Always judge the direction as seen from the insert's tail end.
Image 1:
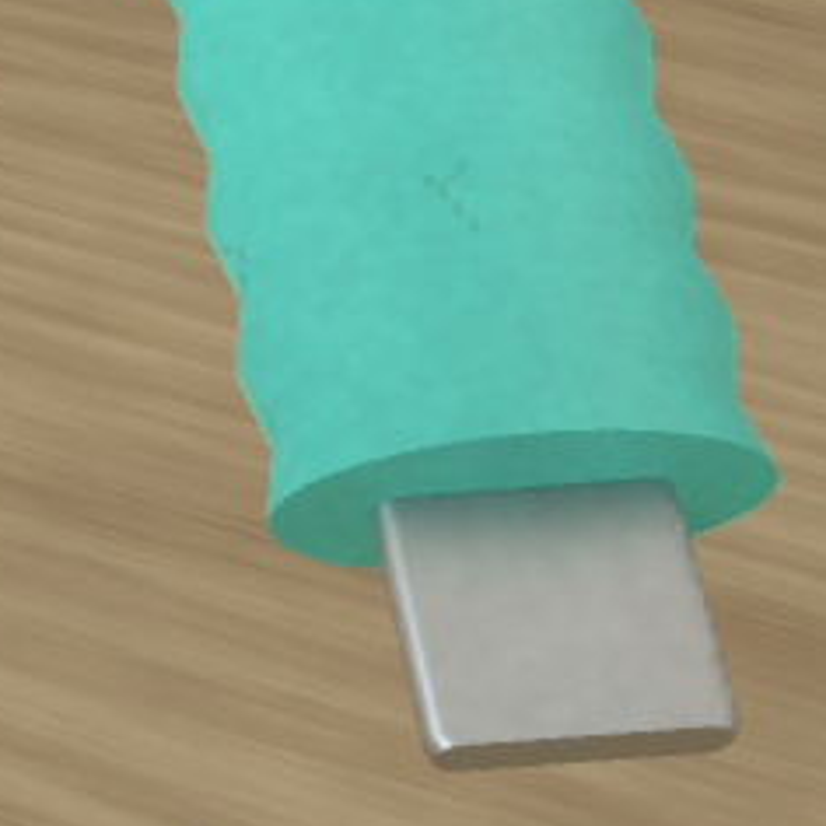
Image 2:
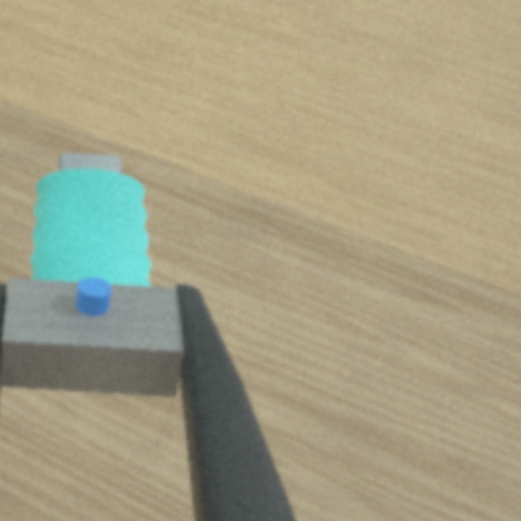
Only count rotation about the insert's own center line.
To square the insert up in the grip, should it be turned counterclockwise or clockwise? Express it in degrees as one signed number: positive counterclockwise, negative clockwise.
3
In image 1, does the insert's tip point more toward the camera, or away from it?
Toward
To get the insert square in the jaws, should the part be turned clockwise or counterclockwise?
Counterclockwise
